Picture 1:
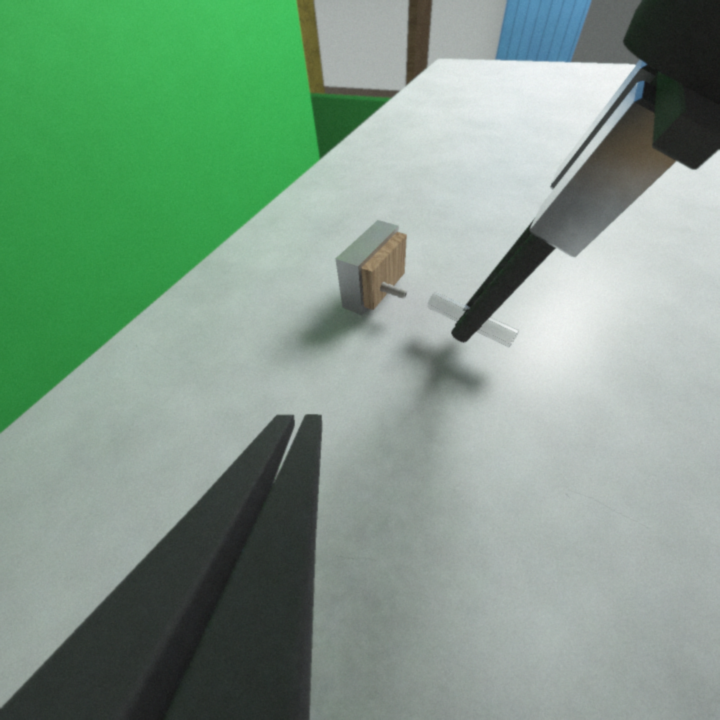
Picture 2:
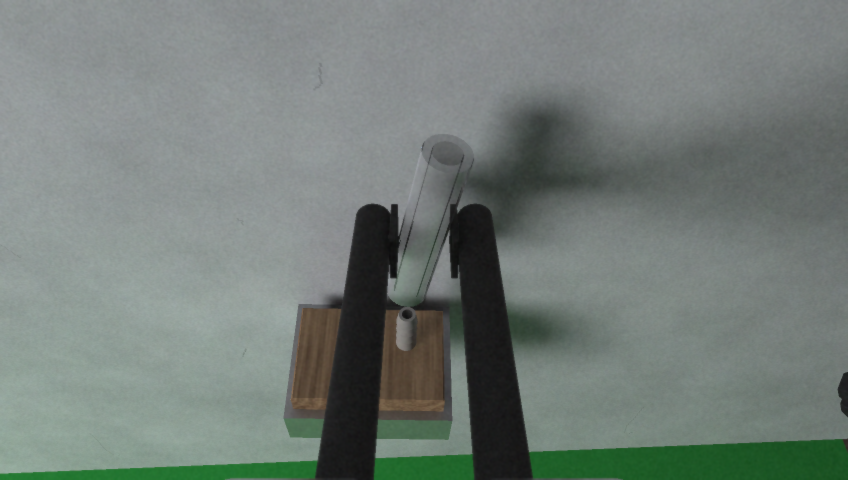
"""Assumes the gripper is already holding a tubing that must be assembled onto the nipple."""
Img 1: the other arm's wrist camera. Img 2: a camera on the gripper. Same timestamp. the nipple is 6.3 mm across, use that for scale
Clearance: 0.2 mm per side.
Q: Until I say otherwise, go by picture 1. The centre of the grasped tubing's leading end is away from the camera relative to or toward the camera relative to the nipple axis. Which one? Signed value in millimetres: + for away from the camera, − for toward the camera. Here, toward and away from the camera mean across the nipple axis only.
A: -1
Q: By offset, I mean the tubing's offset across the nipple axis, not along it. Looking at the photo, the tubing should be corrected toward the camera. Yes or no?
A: No
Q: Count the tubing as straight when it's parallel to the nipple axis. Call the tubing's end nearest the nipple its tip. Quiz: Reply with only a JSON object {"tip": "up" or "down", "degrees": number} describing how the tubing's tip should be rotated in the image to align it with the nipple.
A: {"tip": "down", "degrees": 6}
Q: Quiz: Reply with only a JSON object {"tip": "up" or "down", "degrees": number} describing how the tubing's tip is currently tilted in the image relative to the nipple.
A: {"tip": "up", "degrees": 6}
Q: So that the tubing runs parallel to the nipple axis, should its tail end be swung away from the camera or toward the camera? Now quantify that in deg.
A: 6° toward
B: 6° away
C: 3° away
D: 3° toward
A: B
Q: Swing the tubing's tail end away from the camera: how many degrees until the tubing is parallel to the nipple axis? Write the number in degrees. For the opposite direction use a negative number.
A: +6
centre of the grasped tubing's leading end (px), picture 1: [432, 300]
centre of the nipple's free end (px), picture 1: [405, 294]
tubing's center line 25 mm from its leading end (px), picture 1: [469, 317]
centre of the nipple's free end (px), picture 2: [407, 314]
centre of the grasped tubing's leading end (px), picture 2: [406, 289]
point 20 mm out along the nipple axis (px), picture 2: [408, 275]
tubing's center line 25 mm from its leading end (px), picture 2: [423, 232]
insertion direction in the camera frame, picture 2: [-0.04, 0.59, 0.80]
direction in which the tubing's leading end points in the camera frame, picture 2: [-0.18, 0.59, 0.79]
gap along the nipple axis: 18 mm
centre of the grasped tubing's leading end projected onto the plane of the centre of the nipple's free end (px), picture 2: [405, 322]
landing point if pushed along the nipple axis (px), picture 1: [406, 290]
